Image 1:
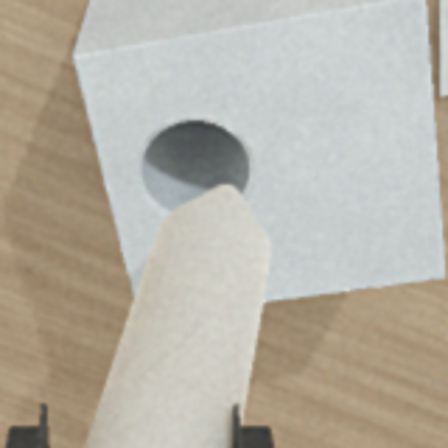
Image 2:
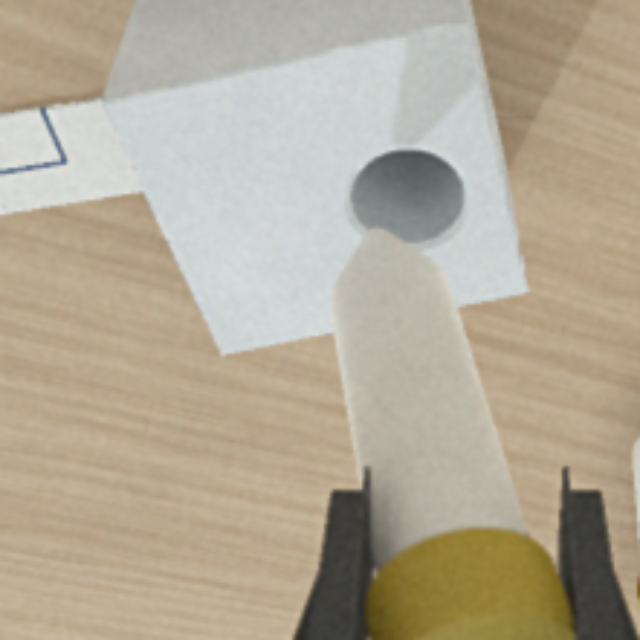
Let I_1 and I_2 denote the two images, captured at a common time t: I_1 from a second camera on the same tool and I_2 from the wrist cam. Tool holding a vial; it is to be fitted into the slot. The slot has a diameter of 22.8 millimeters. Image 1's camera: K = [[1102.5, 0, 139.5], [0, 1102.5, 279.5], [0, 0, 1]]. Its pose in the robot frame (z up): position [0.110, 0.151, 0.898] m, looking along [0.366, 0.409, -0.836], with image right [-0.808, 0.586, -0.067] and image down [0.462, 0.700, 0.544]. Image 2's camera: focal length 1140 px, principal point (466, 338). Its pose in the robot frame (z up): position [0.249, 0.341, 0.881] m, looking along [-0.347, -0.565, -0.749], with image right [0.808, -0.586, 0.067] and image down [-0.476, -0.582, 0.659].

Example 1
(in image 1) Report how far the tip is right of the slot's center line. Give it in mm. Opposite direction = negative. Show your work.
Tip at (226, 196), slot at (195, 173)
Gap along the axis ≈ 11.2 mm
Pushed straight in, it lands at (226, 170)
Its miss has a component of 31.1 px right
Scale that way ≈ 4.81 px/mm
Offset = 31.1 / 4.81 = 6.5 mm
Final answer: 6.5

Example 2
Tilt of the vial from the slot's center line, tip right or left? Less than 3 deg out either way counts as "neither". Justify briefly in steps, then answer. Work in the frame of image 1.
Tip at (226, 196)
50 mm back along its center line: (186, 353)
If it were straight, that would be at (225, 345)
The difference has a component of 39.2 px left
At about 6.17 px/mm, that's 39.2 / 6.17 = 6.4 mm
Its tail end leans asin(6.4 / 50) = 7° that way, so its tip points right
Final answer: Right

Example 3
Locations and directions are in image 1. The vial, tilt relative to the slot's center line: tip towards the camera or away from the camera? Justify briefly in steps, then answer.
If it were straight, the vial would be seen about 29° from end-on
It's seen about 32° from end-on
Its tail end leans 32 - 29 = 3° away from the camera, so its tip points towards the camera
Final answer: Towards
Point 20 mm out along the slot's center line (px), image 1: (192, 220)
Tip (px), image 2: (376, 239)
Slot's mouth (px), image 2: (408, 201)
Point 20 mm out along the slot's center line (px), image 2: (411, 262)
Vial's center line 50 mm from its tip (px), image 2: (418, 413)
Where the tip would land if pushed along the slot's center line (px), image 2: (375, 206)
